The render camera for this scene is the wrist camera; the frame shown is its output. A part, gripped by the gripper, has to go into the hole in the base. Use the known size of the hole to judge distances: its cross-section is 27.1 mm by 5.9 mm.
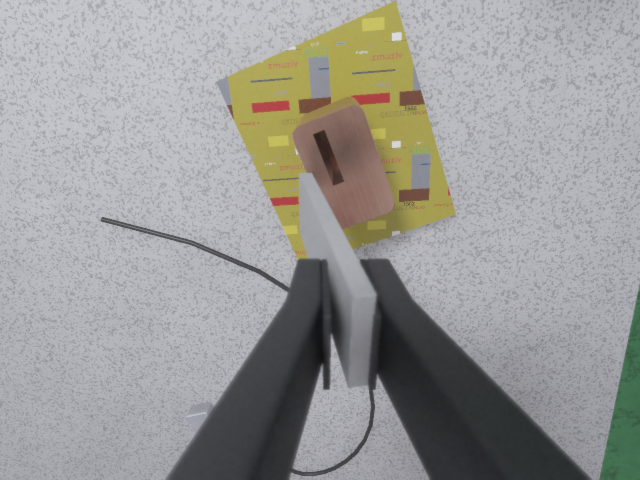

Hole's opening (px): [328, 158]
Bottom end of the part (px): [305, 203]
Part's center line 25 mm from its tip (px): [315, 227]
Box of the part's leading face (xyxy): [298, 172, 311, 231]
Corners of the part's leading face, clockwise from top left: [298, 173], [311, 172], [311, 230], [299, 231]
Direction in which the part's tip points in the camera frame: [-0.16, -0.44, 0.89]
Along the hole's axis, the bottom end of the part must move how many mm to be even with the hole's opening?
Can't tell exactly when looking along the axis: about 22 to 43 mm. A side view would help.
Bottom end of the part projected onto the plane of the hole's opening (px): [309, 182]
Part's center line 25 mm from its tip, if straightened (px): [301, 224]
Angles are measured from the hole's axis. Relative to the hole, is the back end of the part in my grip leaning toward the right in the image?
Yes
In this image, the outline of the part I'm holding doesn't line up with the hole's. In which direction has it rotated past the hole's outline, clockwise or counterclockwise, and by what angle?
Clockwise, 21.8°.
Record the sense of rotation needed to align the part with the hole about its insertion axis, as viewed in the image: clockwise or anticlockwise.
anticlockwise
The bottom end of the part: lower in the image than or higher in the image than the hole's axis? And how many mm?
11.9 mm lower
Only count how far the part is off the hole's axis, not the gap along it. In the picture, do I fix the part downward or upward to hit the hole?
Fix it upward in the picture.
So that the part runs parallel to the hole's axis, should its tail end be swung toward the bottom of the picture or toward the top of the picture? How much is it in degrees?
2.9° up
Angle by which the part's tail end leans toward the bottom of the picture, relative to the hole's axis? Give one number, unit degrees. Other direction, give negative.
2.9
